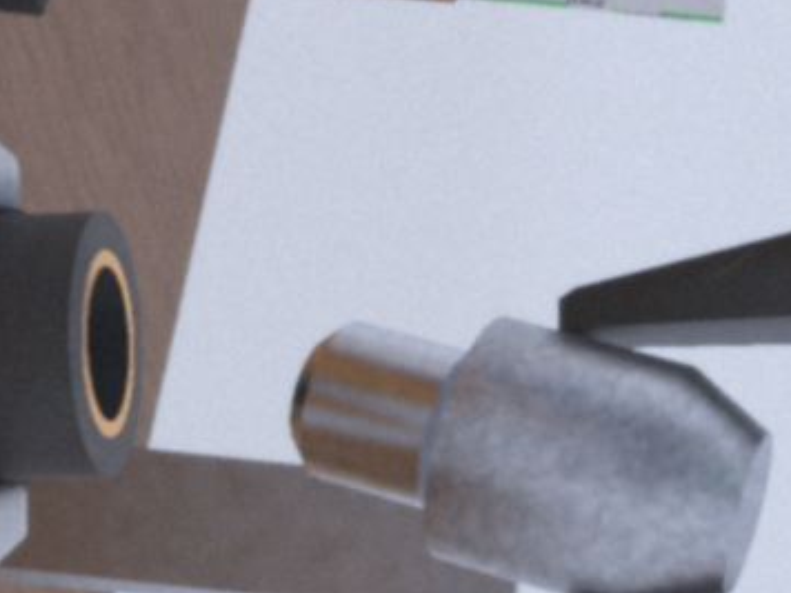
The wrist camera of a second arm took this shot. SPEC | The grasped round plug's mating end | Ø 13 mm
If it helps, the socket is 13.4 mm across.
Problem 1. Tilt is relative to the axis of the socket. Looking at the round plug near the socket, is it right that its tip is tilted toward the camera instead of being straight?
No

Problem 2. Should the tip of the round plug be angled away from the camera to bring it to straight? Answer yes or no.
no

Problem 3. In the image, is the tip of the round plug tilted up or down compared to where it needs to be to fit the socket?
up

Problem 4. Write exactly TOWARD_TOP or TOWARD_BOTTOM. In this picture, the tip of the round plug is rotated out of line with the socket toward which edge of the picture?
TOWARD_TOP

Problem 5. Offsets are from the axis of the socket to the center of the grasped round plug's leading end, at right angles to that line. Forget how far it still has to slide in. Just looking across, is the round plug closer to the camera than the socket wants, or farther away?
closer

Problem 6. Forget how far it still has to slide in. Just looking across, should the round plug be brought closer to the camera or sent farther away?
farther away

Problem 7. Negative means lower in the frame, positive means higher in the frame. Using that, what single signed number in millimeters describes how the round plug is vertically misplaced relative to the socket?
-4.6 mm

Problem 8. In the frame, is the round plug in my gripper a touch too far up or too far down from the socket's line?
down

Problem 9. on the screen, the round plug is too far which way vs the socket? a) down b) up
a
